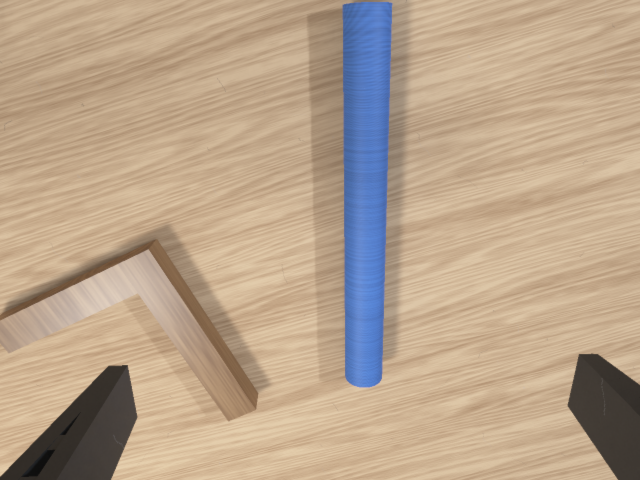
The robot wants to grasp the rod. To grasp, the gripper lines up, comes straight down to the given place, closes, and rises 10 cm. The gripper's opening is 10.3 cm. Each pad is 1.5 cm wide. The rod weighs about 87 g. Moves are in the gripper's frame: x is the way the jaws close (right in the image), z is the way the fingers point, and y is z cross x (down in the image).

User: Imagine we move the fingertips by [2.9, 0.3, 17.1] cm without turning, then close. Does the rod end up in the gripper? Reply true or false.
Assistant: true
